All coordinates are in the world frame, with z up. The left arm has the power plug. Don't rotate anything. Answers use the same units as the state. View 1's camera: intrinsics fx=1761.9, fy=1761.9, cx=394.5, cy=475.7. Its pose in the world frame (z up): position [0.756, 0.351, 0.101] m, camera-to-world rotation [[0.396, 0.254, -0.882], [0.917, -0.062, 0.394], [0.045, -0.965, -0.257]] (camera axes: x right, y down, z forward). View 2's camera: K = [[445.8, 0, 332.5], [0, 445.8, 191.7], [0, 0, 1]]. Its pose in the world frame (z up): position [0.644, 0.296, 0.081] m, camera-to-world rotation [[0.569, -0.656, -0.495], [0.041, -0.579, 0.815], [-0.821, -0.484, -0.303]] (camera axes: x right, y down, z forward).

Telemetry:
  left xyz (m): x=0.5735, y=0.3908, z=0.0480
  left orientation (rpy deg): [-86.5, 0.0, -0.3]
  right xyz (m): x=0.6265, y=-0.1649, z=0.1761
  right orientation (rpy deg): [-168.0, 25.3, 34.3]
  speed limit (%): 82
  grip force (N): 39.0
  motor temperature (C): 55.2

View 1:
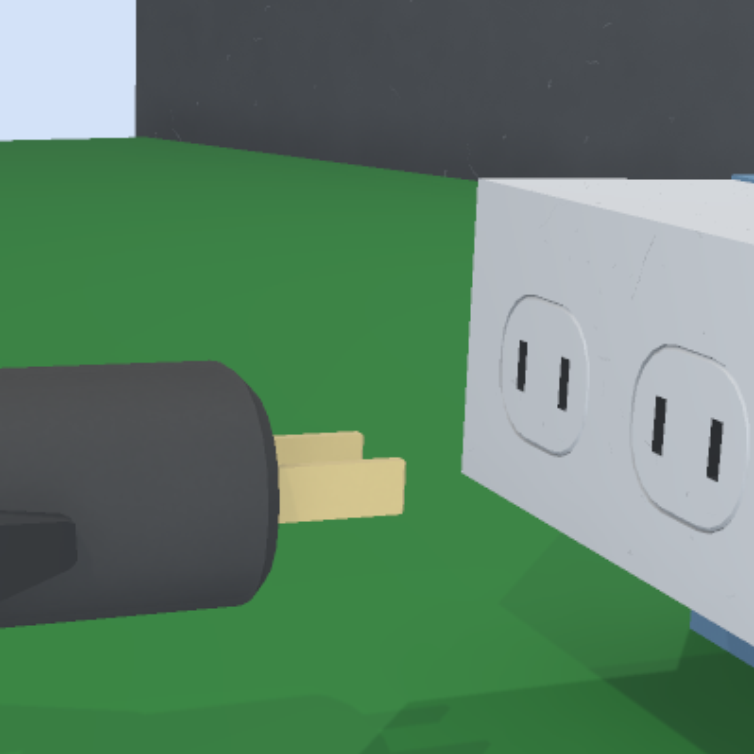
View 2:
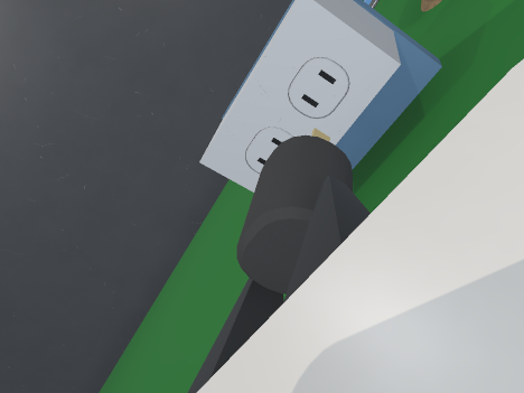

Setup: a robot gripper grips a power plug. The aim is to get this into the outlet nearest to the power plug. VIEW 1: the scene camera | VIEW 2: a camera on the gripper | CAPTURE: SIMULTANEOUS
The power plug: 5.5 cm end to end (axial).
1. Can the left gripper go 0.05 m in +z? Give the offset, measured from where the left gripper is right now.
x=0.0000, y=0.0000, z=0.0500
